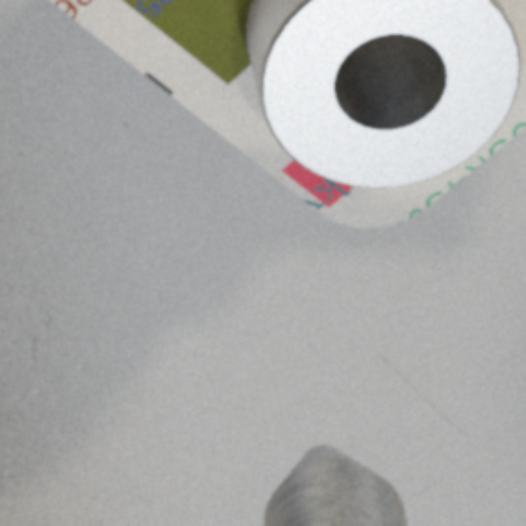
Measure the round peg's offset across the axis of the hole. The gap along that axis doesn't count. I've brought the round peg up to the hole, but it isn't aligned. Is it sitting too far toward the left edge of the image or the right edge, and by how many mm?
The left edge, 14 mm

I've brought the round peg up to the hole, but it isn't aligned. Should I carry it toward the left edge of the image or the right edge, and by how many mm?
The right edge, 14 mm

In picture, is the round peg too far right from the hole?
No

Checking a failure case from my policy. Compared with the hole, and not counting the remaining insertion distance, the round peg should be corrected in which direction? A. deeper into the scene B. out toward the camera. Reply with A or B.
B
